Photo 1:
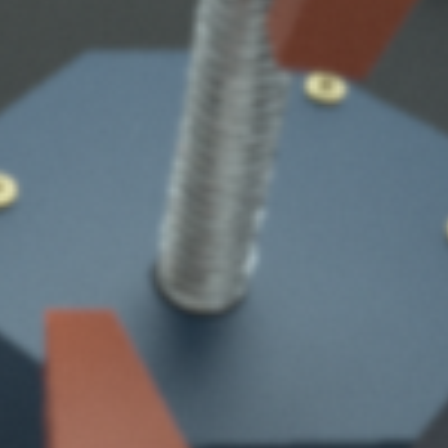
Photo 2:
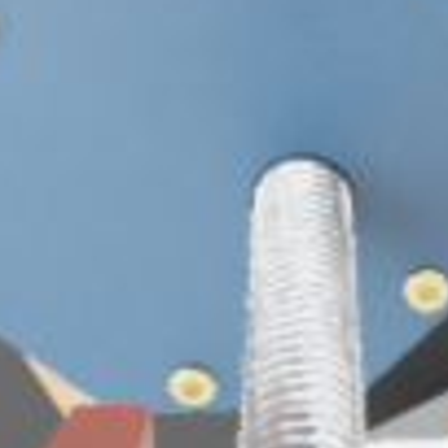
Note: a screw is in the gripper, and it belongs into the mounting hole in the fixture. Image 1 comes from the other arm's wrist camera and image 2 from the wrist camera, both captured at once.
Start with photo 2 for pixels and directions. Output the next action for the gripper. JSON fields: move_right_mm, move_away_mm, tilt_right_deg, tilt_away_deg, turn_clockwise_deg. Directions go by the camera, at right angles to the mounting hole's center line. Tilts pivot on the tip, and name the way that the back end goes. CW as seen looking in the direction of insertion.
{"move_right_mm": 0.1, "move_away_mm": 0.2, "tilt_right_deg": 0, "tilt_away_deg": 0, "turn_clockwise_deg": 0}
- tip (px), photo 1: (201, 279)
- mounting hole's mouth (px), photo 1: (199, 280)
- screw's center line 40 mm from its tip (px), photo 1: (247, 37)
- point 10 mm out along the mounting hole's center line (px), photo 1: (209, 226)
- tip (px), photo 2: (302, 199)
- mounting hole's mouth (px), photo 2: (303, 200)
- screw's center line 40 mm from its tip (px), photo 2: (302, 393)
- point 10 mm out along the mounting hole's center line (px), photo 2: (303, 241)
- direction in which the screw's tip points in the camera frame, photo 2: [0.00, -0.44, 0.90]
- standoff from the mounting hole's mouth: 0.2 mm
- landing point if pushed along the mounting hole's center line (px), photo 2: (302, 198)
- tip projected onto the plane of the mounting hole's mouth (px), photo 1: (201, 280)
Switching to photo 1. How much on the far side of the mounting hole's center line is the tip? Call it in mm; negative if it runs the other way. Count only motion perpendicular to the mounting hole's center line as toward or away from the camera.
0.1
